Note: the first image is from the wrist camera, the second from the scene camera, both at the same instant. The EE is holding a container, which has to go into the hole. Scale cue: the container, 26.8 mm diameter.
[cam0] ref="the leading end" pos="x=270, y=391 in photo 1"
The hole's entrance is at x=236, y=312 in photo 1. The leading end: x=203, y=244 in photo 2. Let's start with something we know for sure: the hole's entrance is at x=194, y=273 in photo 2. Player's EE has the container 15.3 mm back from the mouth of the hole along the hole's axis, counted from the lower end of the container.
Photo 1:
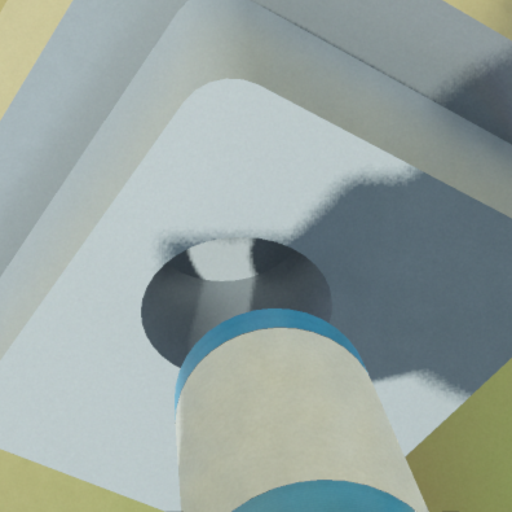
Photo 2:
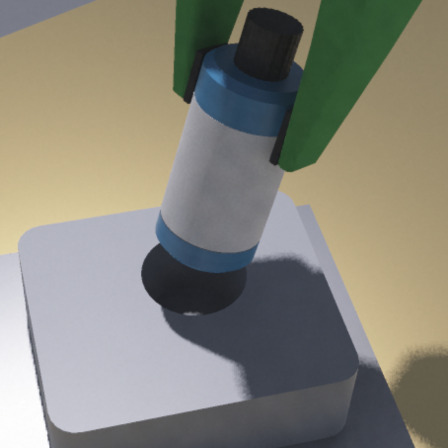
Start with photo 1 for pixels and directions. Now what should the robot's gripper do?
Tilt the container's back end 3° left and 18° away from the camera, pivoting on its leading end. Move the container 3.5 mm left and 1.2 mm toward the camera. Then push it straight in.
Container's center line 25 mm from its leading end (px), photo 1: x=295, y=496
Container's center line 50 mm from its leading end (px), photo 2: x=257, y=77
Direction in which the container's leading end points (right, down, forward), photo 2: [-0.24, 0.80, 0.55]
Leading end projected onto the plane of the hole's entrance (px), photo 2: x=201, y=282
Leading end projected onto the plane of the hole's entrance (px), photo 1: x=259, y=315
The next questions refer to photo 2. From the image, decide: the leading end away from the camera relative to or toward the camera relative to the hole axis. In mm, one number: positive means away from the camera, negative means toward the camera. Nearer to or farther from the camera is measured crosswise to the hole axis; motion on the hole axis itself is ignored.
-3.0
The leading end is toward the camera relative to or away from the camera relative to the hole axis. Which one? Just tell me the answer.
Toward
